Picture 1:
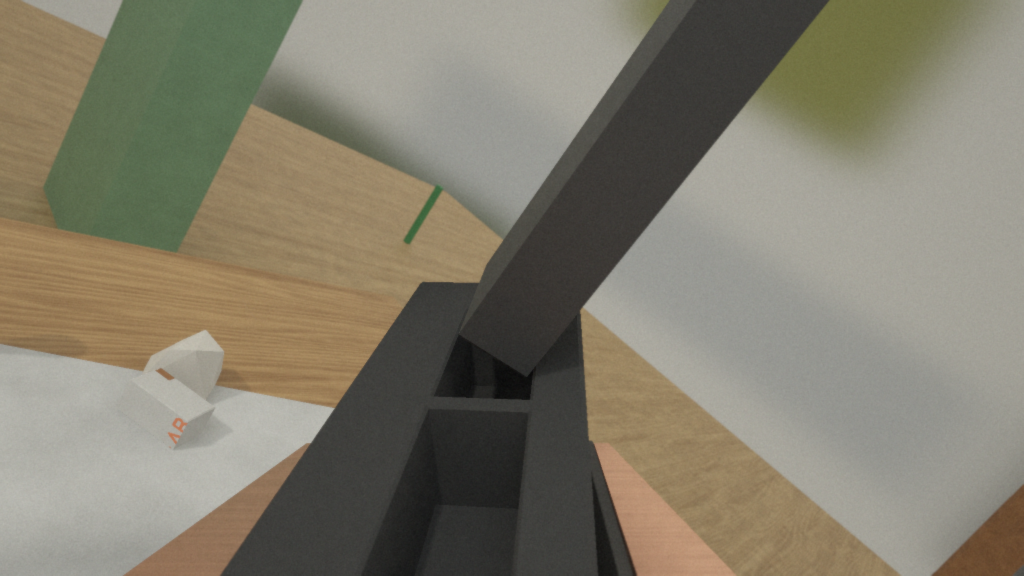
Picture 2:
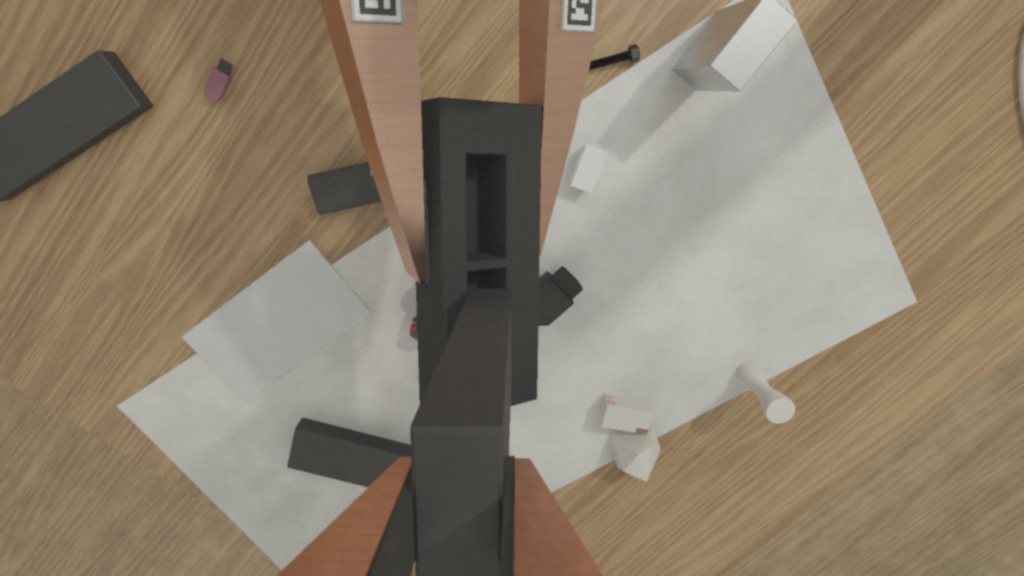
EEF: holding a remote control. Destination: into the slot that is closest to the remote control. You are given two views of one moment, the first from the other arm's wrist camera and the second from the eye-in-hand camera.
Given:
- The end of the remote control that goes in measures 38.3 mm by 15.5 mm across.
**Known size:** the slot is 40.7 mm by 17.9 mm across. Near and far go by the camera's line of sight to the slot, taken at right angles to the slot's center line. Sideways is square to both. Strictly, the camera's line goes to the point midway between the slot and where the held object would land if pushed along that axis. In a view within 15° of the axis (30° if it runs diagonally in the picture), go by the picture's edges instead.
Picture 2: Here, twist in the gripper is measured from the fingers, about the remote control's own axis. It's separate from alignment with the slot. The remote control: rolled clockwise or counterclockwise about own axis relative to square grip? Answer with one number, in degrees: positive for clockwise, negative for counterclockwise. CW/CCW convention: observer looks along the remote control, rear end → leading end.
0
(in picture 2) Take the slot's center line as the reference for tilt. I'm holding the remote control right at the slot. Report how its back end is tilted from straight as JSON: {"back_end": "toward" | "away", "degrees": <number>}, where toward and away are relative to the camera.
{"back_end": "toward", "degrees": 32}
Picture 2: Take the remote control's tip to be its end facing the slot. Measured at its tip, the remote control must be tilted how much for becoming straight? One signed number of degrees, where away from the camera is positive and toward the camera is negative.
-32°
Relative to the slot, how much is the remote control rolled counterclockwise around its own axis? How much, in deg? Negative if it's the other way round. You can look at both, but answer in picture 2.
0
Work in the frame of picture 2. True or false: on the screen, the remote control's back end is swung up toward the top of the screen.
False
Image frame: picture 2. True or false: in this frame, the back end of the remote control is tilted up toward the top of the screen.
False
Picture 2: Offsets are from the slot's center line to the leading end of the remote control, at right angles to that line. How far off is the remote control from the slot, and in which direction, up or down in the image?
5.2 mm down
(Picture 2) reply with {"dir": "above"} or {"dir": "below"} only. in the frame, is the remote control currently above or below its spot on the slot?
{"dir": "below"}
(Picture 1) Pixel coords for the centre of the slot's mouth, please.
(494, 346)
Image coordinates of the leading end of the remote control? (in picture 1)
(501, 315)
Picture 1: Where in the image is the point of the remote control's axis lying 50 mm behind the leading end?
(645, 122)
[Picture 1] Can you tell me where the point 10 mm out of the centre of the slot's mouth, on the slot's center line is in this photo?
(492, 303)
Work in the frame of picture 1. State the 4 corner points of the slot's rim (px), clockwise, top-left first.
(468, 309), (539, 310), (530, 398), (432, 394)
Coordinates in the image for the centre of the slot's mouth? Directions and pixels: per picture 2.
(487, 319)
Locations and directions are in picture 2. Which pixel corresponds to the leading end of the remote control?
(491, 335)
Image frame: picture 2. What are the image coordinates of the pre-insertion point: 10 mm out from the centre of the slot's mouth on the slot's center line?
(501, 325)
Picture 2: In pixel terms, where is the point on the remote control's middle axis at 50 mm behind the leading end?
(484, 378)
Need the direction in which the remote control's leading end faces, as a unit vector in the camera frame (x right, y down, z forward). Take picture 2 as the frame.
[0.01, -0.18, 0.98]
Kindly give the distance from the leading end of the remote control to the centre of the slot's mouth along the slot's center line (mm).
5.0 mm
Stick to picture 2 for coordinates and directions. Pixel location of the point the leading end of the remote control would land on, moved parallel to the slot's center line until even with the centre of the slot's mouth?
(485, 332)
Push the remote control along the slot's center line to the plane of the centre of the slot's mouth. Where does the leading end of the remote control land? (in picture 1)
(502, 336)
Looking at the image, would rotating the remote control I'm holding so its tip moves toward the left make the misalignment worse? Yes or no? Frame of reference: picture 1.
Yes
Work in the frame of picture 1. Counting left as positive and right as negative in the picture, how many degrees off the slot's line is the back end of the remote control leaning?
-34°
